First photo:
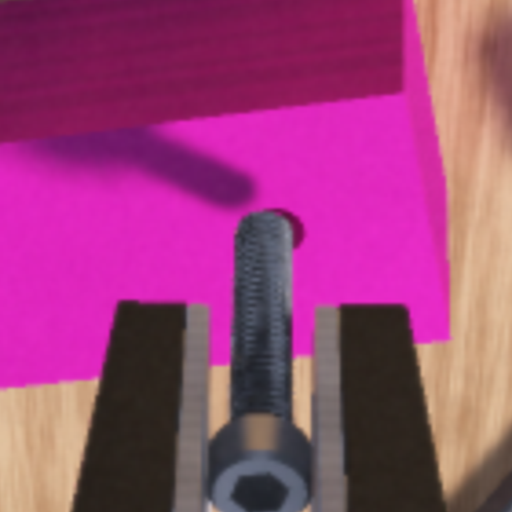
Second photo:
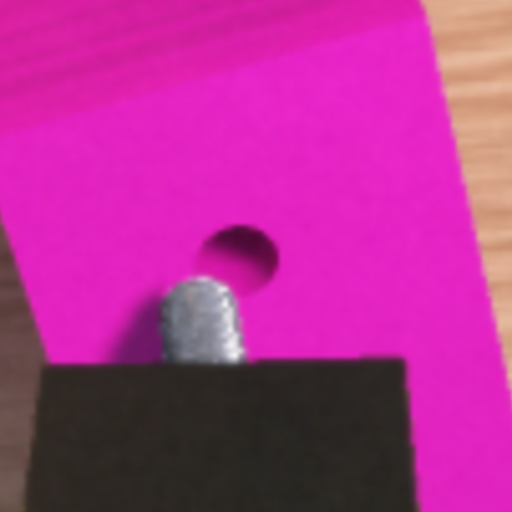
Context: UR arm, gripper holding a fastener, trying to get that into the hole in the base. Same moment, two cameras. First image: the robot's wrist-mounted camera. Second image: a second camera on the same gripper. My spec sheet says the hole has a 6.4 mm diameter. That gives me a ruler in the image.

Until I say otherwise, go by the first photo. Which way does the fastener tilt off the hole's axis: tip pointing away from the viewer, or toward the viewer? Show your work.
Tip at (263, 231)
30 mm back along its center line: (260, 433)
If it were straight, that would be at (245, 446)
The difference has a component of 13.4 px toward the viewer
At about 7.81 px/mm, that's 13.4 / 7.81 = 1.7 mm
Its back end leans asin(1.7 / 30) = 3° that way, so its tip points away from the viewer
Final answer: Away

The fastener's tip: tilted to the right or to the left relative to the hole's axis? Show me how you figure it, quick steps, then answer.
Tip at (263, 231)
30 mm back along its center line: (260, 433)
If it were straight, that would be at (245, 446)
The difference has a component of 14.2 px to the right
At about 11.15 px/mm, that's 14.2 / 11.15 = 1.3 mm
Its back end leans asin(1.3 / 30) = 2° that way, so its tip points to the left
Final answer: Left

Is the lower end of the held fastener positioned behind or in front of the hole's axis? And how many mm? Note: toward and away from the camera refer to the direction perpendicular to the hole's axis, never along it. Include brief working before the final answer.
The first photo: tip at (263, 231), hole at (274, 231)
The second photo: tip at (197, 310), hole at (236, 262)
Let g be the gap along the axis, d the offset away from the first photo's camera, and s the offset to the right in the first photo
s ≈ -1.1 mm
In the first photo it looks 0.1 mm out along the axis: 0.64 g + 0.76 d = 0.1
In the second photo it looks -3.7 mm across the axis (right is positive): 0.97 d + 0.25 s = -3.7
Solving: g = 4.3 mm, d = -3.5 mm
Final answer: In front, 3.5 mm
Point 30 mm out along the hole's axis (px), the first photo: (258, 440)
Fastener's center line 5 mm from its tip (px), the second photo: (203, 346)
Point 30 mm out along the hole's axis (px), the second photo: (304, 511)
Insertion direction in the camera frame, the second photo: [-0.17, -0.53, 0.83]
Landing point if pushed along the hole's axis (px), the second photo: (189, 277)
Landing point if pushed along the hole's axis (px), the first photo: (265, 204)
